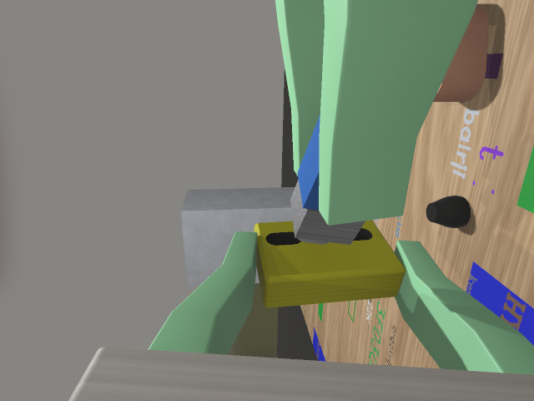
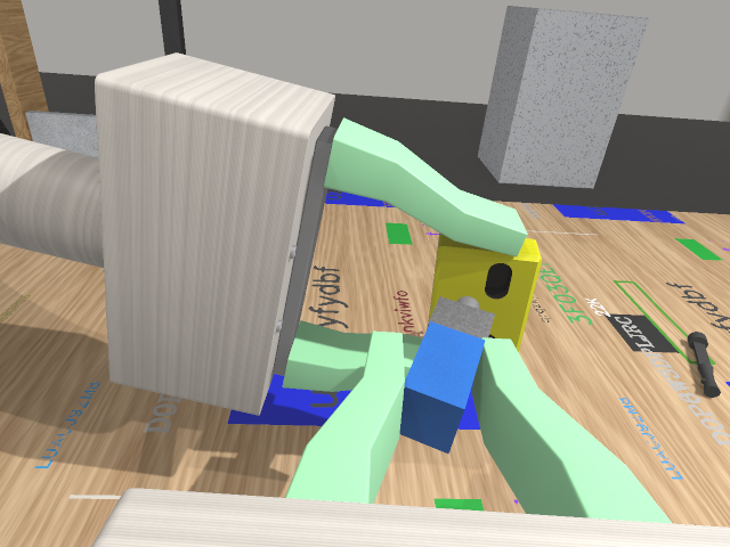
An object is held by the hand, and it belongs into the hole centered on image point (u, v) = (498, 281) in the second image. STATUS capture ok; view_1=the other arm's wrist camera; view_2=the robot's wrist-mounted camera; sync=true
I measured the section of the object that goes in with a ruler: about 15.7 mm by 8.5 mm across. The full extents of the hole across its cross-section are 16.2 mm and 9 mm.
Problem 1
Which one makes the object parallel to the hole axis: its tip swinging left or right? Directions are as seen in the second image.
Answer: left

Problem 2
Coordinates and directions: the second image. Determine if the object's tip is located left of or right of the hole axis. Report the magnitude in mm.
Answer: left, 12.5 mm

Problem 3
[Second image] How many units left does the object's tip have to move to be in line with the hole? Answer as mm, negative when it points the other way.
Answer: -12.5

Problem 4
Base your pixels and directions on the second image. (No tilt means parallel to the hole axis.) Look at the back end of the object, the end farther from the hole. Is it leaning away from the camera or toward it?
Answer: Away

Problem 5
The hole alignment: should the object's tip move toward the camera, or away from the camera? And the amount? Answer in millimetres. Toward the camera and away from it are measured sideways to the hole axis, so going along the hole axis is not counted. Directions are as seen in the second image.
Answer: toward, 6.4 mm

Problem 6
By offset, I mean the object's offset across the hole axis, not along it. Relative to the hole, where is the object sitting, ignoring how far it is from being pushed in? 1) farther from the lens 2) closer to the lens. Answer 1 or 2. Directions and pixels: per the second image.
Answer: 1

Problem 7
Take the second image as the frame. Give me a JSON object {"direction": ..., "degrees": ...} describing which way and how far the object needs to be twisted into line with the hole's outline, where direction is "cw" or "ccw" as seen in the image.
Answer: {"direction": "ccw", "degrees": 5}

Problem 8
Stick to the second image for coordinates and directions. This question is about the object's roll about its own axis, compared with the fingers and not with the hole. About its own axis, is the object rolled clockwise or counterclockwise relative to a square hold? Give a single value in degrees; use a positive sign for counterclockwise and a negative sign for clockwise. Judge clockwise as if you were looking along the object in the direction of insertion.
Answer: -2
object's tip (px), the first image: (312, 235)
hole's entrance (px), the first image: (283, 238)
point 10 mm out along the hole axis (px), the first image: (285, 220)
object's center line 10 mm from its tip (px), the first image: (320, 219)
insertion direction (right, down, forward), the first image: [-0.05, 0.84, 0.54]
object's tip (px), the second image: (466, 311)
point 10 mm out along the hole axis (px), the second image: (500, 295)
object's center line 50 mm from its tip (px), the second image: (428, 417)
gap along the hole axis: 9.5 mm
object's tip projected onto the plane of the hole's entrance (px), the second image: (466, 297)
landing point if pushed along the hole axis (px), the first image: (309, 253)

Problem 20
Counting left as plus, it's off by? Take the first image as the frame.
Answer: -11.7 mm

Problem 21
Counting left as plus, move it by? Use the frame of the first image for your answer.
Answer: 11.7 mm
